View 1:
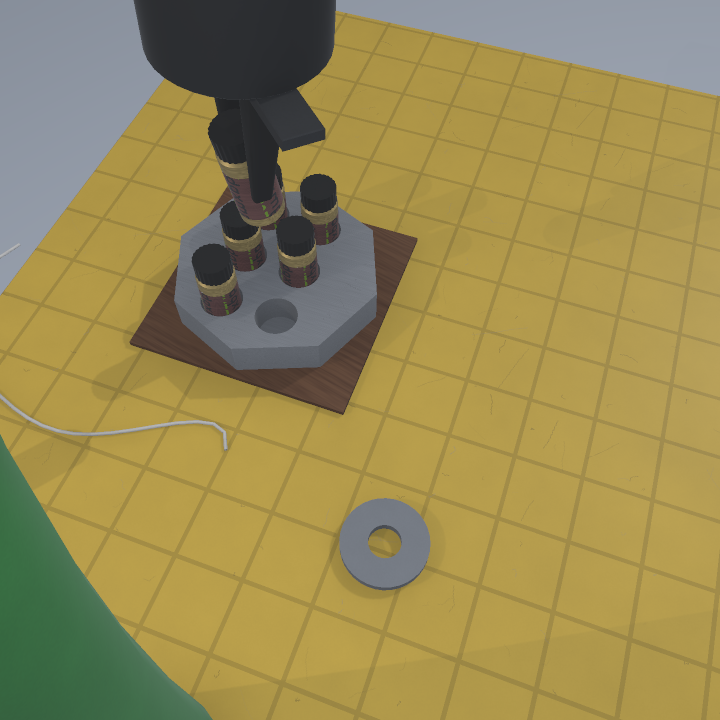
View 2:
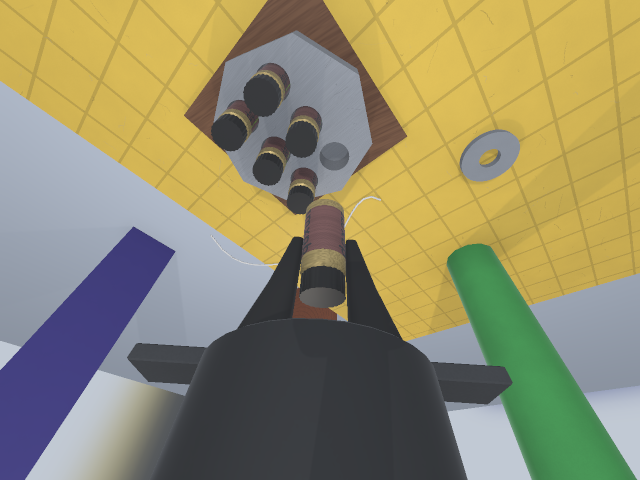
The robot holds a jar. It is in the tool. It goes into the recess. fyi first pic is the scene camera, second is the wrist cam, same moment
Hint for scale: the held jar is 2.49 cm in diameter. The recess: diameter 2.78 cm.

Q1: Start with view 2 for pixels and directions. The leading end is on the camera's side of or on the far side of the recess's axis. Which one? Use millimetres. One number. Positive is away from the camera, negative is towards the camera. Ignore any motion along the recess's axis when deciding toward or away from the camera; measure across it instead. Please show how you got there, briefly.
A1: View 2: leading end at [325, 211], recess at [334, 156]
View 1: leading end at [263, 209], recess at [276, 315]
Let g be the gap along the axis, d the offset away from view 2's camera, and s the offset to the right in view 2
s ≈ -5.4 mm
In view 2 it looks 33.9 mm out along the axis: 0.42 g + 0.91 d + 0.02 s = 33.9
In view 1 it looks 57.7 mm out along the axis: 0.58 g - 0.25 d - 0.78 s = 57.7
Solving: g = 90.4 mm, d = -4.3 mm
=> -4.3
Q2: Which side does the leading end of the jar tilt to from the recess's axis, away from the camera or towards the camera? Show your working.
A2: Leading end at [325, 211]
50 mm back along its center line: [323, 277]
If it were straight, that would be at [321, 268]
The difference has a component of 9.0 px away from the camera
At about 1.23 px/mm, that's 9.0 / 1.23 = 7.3 mm
Its rear end leans asin(7.3 / 50) = 8° that way, so its leading end points towards the camera
=> towards
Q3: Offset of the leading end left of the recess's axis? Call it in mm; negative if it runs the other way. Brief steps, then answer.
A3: Leading end at [325, 211], recess at [334, 156]
Gap along the axis ≈ 90.8 mm
Pushed straight in, it lands at [328, 152]
Its miss has a component of 5.8 px left
Scale that way ≈ 1.08 px/mm
Offset = 5.8 / 1.08 = 5.4 mm
=> 5.4
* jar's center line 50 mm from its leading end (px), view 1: [239, 145]
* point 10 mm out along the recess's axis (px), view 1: [274, 306]
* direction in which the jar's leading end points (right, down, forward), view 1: [0.12, 0.44, 0.89]
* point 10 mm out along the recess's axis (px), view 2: [334, 161]
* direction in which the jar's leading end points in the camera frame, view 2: [0.03, -0.78, 0.62]
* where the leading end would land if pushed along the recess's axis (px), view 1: [278, 307]
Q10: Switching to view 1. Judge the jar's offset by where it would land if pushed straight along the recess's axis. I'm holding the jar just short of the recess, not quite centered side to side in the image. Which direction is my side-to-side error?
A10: Rightward.
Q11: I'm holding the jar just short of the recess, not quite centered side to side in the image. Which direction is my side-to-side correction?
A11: Leftward.
